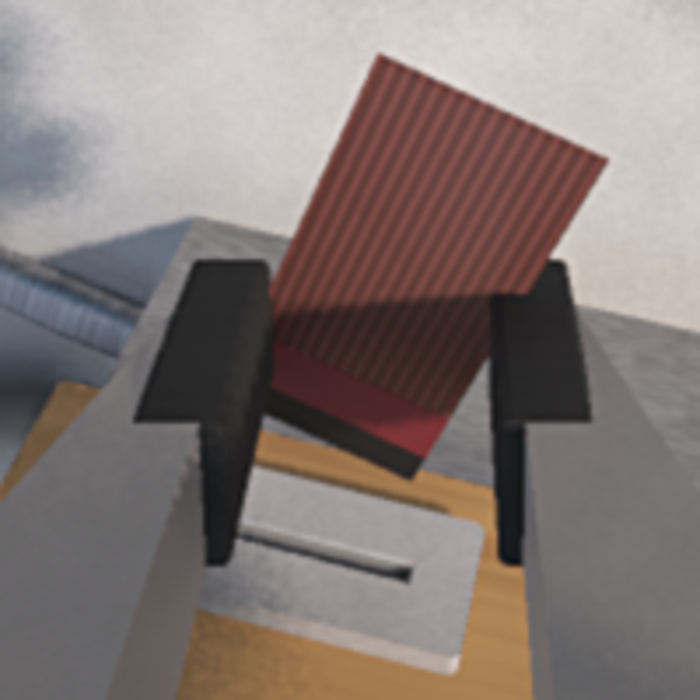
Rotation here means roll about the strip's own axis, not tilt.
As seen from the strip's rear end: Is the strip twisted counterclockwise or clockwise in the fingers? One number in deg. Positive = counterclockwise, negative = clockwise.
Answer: -13

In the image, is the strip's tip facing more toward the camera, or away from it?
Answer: Away
